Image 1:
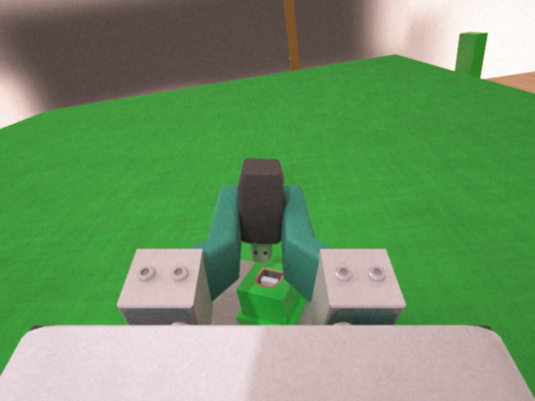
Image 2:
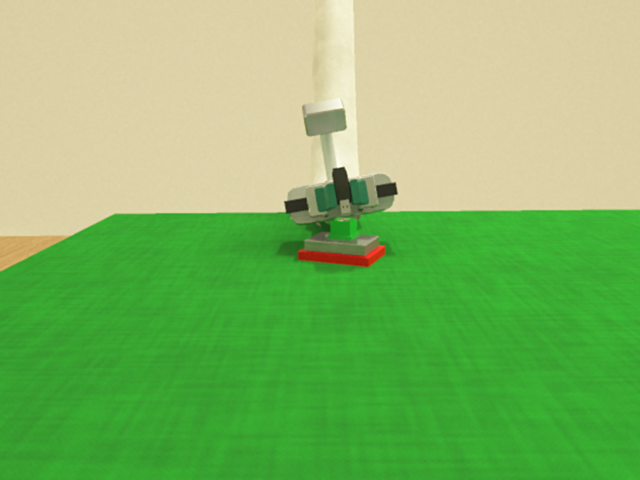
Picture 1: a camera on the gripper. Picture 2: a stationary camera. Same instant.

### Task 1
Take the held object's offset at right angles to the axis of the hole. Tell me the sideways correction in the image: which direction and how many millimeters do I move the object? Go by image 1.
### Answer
Right, 1.2 mm
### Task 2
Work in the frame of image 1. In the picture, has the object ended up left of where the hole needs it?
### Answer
Yes
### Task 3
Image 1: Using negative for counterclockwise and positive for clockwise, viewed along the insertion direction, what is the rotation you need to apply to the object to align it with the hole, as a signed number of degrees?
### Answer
+21°
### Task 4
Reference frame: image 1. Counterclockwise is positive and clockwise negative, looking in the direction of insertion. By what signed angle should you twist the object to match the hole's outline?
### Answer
-21°
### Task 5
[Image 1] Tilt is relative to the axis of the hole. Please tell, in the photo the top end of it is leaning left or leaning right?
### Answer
right
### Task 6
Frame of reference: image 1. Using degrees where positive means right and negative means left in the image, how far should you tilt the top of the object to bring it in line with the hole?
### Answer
-7°
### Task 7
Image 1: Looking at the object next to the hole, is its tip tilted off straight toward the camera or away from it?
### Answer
Its tip is tilted off away from the camera.
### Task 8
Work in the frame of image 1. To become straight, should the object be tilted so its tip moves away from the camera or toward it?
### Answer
It should be tilted so its tip moves toward the camera.
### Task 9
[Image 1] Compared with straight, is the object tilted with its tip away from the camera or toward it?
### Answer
It's tilted with its tip away from the camera.
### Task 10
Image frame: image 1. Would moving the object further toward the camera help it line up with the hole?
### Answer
Yes
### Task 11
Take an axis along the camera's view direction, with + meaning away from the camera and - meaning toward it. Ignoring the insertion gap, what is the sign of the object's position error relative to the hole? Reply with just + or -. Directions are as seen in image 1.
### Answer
+
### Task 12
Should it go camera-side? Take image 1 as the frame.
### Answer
Yes.
